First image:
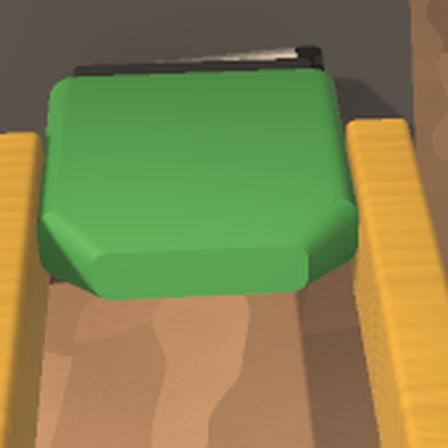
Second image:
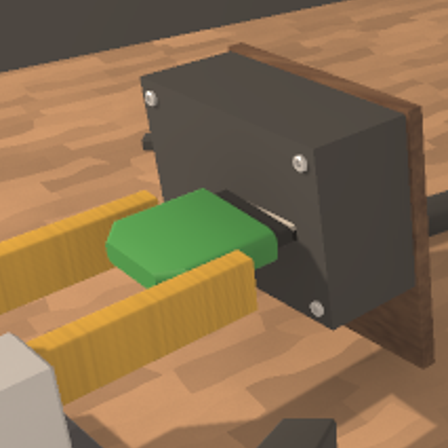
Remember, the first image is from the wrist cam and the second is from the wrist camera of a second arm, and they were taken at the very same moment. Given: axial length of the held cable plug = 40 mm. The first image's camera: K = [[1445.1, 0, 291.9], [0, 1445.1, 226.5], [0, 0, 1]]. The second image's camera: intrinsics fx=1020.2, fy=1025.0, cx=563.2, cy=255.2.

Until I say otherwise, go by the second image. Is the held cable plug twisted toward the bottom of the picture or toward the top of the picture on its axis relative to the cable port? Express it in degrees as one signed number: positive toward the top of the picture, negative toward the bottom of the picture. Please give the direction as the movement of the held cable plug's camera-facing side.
-5
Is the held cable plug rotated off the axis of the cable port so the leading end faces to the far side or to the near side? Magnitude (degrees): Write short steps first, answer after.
Leading end at [258, 215]
30 mm back along its center line: [165, 253]
If it were straight, that would be at [165, 253]
The difference has a component of 0.0 px to the far side
At about 1.6 px/mm, that's 0.0 / 1.6 = 0.0 mm
Its back end leans asin(0.0 / 30) = 0° that way
Answer: 0°
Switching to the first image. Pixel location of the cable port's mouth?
[203, 76]
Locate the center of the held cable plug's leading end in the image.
[192, 77]
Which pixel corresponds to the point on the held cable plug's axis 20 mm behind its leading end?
[196, 165]
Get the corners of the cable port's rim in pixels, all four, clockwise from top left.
[79, 70], [321, 44], [324, 81], [86, 107]
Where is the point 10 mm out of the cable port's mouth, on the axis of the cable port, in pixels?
[205, 118]
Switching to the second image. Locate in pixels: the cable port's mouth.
[262, 216]
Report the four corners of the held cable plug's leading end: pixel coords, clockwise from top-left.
[225, 187], [292, 228], [293, 243], [227, 202]
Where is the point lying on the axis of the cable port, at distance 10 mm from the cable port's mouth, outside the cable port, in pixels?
[232, 229]
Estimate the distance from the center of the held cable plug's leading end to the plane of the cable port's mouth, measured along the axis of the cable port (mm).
0.1
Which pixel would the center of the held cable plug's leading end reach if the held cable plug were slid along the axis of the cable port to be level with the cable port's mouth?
[259, 214]
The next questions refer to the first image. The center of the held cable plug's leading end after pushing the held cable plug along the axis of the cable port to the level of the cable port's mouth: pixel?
[192, 76]
